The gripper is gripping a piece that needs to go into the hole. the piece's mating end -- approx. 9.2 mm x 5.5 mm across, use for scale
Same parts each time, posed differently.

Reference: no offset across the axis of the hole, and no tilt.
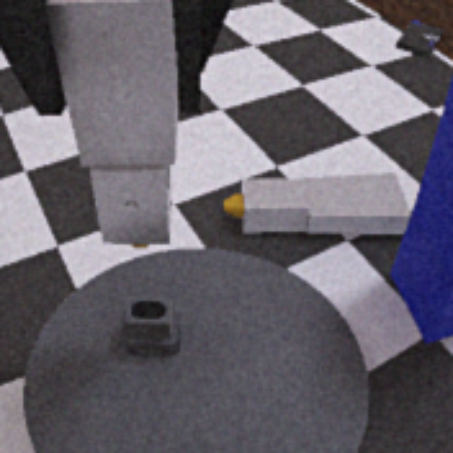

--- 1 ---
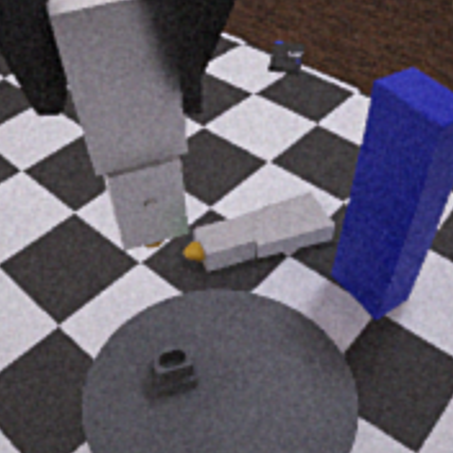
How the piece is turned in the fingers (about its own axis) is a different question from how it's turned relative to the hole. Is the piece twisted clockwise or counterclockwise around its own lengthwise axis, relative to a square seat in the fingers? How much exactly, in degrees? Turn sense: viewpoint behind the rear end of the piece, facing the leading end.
counterclockwise, 18°

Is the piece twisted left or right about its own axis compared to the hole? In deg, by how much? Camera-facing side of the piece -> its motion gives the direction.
left, 2°

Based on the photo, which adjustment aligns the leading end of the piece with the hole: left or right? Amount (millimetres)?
right, 2.1 mm
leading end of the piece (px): x=154, y=244
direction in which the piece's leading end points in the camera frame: [0.06, 0.75, 0.66]
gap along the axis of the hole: 68.8 mm
